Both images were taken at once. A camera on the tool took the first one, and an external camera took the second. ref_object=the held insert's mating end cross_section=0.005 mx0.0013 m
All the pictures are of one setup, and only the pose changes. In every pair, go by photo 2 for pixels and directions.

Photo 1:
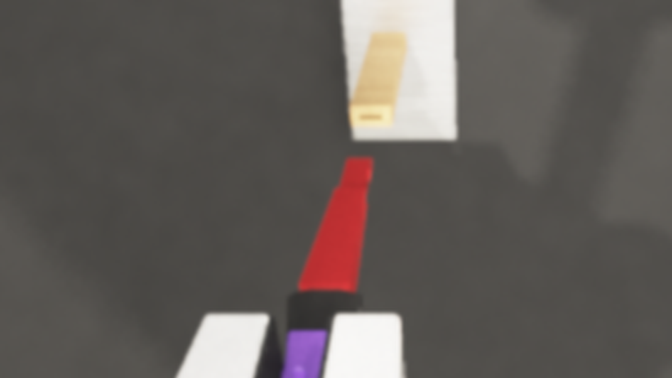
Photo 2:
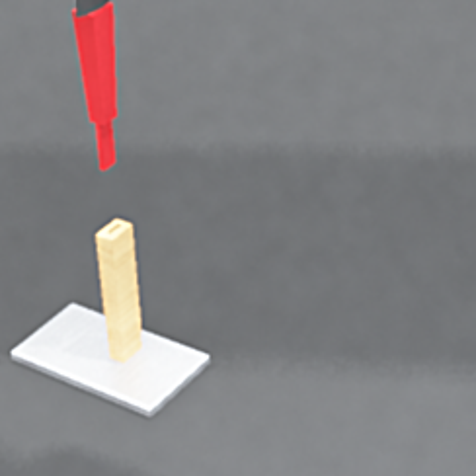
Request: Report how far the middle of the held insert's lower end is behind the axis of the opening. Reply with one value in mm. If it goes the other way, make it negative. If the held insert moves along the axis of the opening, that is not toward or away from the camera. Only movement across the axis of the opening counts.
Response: 0.0
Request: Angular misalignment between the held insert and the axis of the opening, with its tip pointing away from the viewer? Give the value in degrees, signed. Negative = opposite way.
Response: 0
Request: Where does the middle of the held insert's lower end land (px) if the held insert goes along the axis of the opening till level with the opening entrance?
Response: [114, 228]

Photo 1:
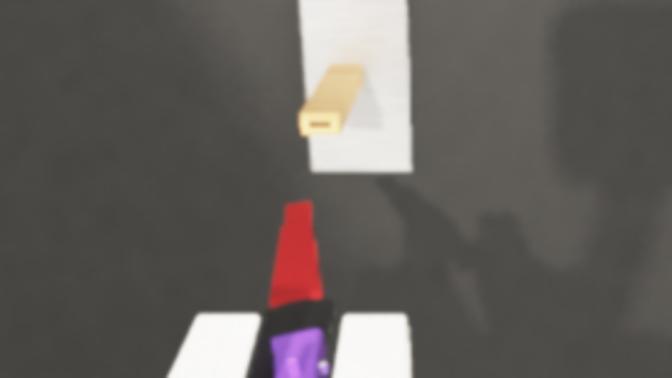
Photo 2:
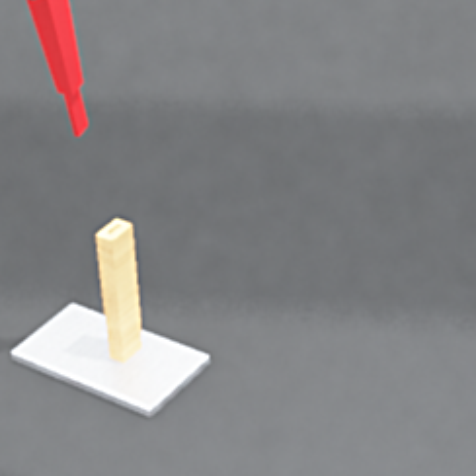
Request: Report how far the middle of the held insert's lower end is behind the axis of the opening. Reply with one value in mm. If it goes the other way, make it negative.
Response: 5.2
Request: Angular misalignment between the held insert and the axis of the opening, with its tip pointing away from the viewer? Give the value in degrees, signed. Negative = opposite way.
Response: 9
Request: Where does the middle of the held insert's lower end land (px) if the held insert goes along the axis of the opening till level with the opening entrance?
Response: [91, 220]

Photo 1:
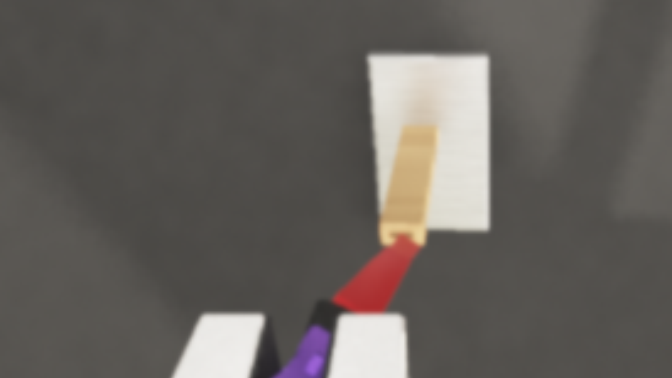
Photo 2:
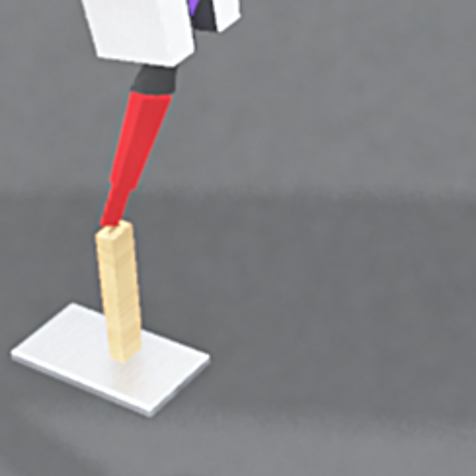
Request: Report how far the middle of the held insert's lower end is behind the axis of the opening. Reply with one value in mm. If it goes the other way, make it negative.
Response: -1.6
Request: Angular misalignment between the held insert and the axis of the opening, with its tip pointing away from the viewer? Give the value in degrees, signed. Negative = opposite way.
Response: 7
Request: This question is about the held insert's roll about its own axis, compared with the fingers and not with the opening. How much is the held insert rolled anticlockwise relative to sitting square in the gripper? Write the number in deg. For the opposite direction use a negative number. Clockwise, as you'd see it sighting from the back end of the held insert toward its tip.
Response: -33
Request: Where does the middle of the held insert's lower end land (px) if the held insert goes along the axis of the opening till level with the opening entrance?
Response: [110, 232]

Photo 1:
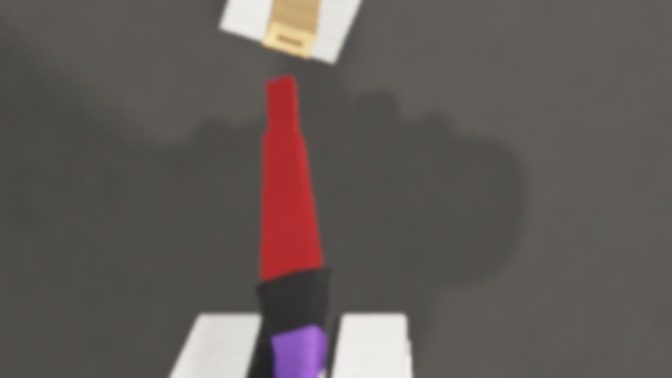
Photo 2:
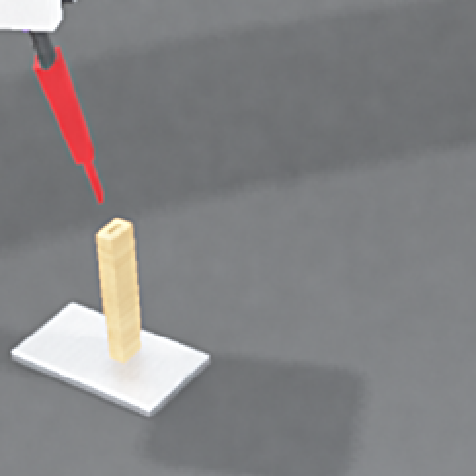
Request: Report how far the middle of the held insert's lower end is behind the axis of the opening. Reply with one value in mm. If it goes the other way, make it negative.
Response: 2.2
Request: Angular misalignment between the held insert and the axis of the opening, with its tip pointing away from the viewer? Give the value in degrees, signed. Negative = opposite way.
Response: 3
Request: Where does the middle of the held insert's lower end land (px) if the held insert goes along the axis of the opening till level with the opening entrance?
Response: [103, 225]

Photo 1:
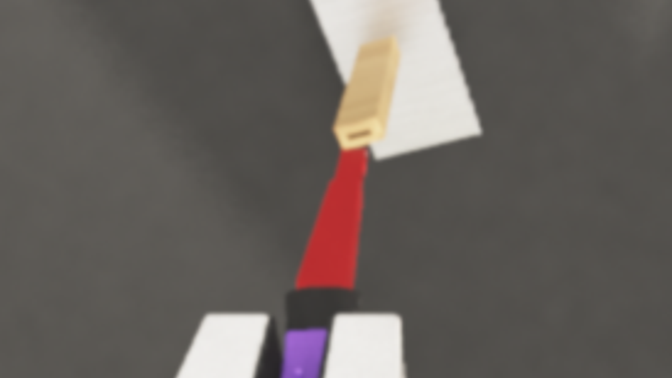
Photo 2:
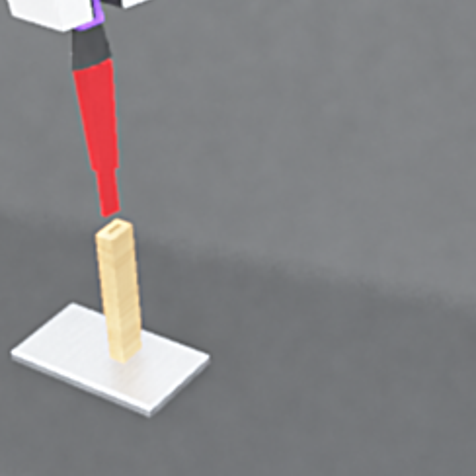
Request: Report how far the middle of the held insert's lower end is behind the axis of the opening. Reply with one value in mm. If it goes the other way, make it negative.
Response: 1.4
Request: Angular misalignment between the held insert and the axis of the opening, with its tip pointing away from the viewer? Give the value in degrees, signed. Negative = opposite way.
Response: -1
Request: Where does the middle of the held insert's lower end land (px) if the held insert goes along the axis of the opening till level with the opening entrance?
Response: [112, 226]

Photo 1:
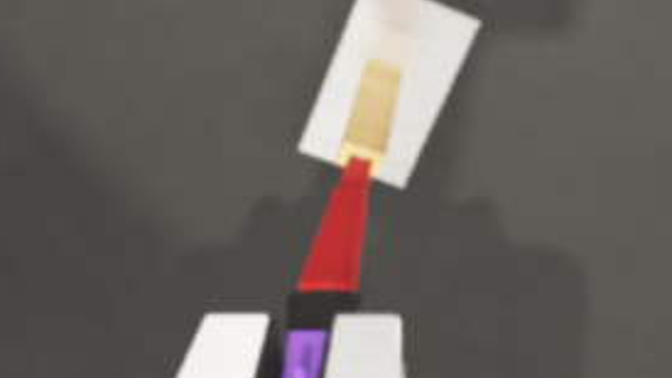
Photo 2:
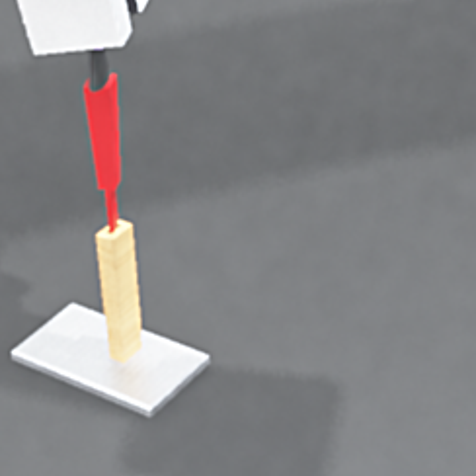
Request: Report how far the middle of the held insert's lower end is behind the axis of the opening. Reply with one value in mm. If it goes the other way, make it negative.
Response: 0.0
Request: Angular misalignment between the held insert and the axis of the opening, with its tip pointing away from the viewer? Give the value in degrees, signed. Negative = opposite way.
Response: 0
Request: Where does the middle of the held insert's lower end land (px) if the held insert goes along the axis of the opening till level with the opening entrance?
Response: [113, 228]
